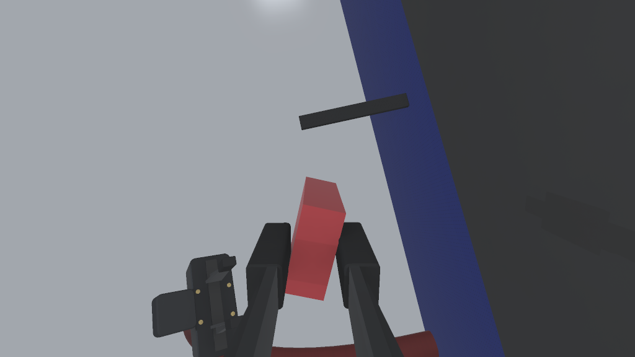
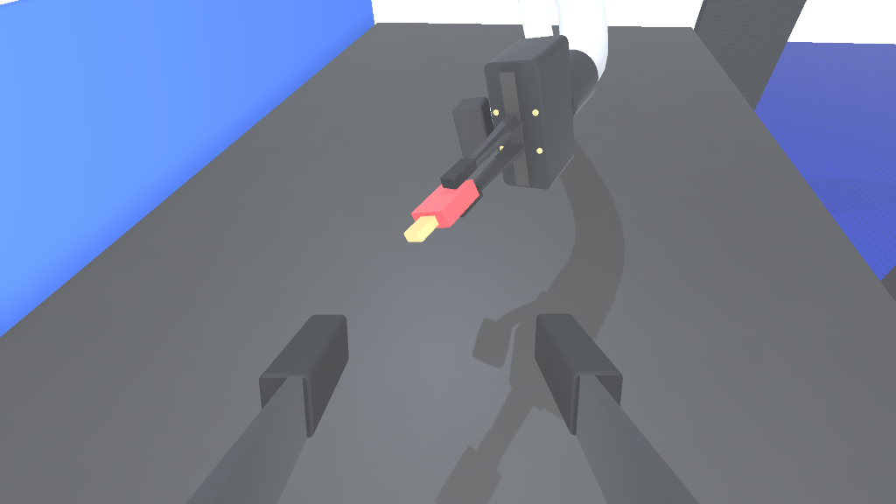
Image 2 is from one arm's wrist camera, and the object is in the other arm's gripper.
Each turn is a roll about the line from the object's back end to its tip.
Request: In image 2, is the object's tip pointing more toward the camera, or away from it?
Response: Toward
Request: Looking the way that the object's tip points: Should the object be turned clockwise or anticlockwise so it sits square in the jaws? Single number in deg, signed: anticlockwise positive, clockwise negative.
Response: 13
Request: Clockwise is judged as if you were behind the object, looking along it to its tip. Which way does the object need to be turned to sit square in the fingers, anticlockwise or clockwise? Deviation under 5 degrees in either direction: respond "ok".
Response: Anticlockwise
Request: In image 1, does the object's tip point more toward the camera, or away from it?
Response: Away
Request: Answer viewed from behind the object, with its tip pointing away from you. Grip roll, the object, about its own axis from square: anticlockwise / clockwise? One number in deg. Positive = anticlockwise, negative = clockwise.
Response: -13
